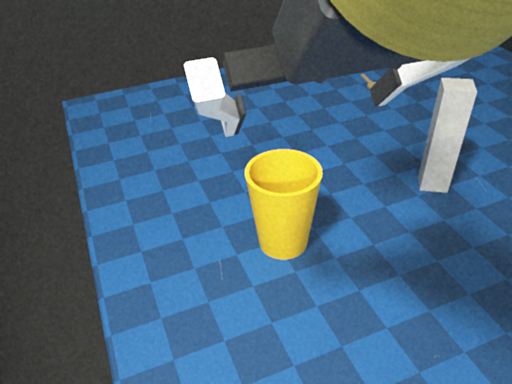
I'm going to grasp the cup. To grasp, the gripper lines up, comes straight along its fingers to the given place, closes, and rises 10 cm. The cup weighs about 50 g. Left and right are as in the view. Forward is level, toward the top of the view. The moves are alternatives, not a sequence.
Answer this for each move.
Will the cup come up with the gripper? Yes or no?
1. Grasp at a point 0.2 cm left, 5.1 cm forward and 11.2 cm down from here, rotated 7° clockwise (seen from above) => No
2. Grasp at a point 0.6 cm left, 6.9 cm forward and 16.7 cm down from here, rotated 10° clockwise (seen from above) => No
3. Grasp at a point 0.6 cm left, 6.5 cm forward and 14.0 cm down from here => No
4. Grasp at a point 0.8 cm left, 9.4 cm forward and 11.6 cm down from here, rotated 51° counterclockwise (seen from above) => Yes
